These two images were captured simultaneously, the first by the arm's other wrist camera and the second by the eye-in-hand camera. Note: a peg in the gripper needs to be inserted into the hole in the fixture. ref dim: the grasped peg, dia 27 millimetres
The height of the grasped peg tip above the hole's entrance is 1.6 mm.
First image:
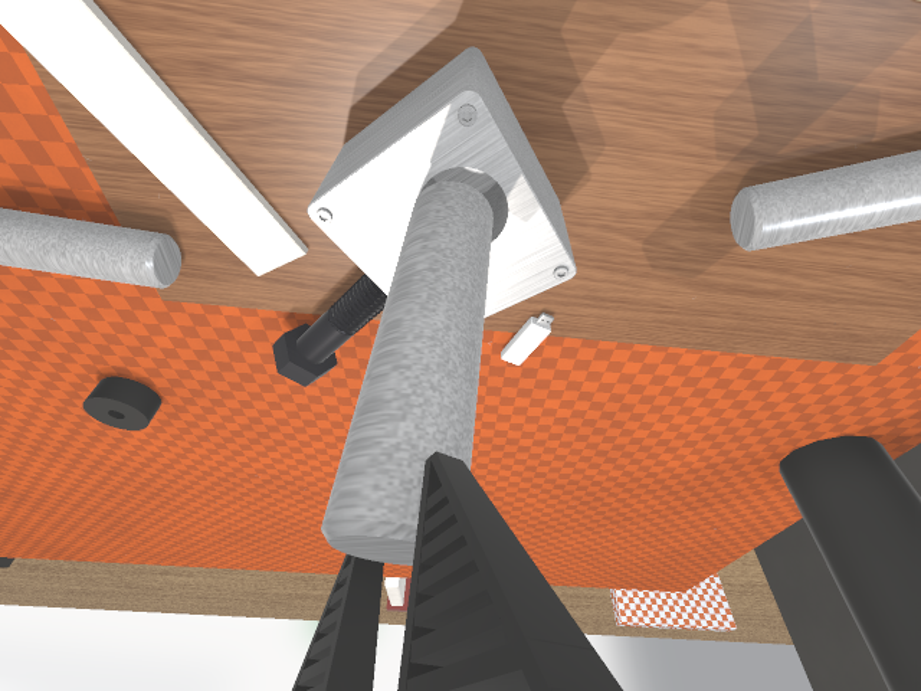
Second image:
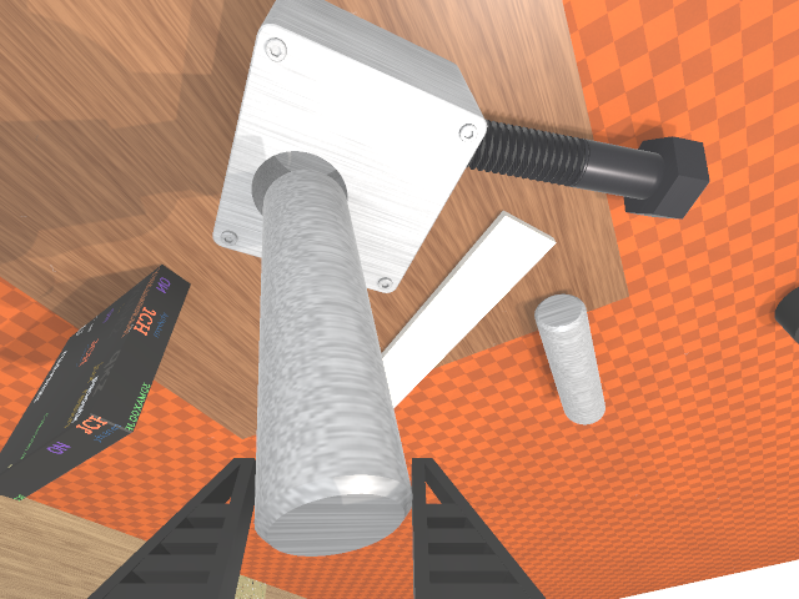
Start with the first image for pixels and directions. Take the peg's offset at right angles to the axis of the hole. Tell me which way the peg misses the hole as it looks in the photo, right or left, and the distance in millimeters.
Left, 3.0 millimeters

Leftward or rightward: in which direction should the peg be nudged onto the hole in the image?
Rightward

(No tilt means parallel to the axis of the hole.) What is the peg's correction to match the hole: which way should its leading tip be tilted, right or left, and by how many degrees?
Left, 3 degrees

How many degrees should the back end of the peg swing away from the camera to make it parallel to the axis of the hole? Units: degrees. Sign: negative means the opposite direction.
-7

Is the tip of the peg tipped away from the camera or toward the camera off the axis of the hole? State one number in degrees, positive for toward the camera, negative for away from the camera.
7
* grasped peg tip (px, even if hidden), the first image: (453, 214)
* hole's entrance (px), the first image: (462, 212)
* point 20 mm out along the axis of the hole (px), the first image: (460, 245)
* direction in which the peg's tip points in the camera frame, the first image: [0.10, -0.79, 0.60]
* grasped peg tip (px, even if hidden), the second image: (305, 204)
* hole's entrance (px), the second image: (300, 195)
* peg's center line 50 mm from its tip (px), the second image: (316, 307)
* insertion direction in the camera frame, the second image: [-0.07, -0.68, 0.73]
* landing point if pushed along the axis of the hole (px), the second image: (306, 202)
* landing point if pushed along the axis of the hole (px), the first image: (453, 212)
